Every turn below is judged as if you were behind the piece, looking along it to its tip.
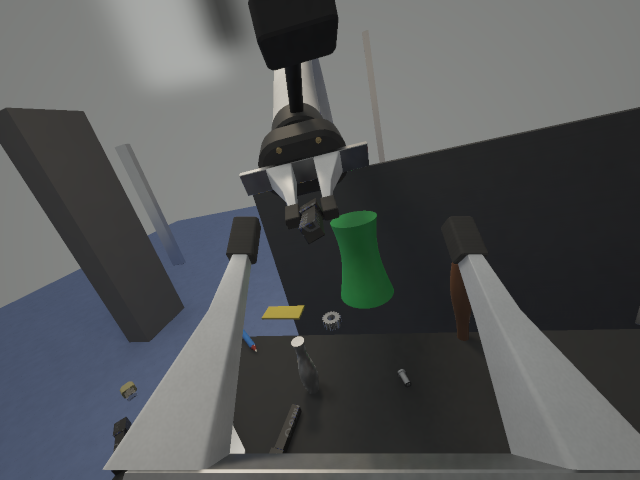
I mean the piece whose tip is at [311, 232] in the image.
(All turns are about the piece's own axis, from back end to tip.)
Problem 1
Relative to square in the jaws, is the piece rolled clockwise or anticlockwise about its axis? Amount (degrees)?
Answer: clockwise, 18 degrees
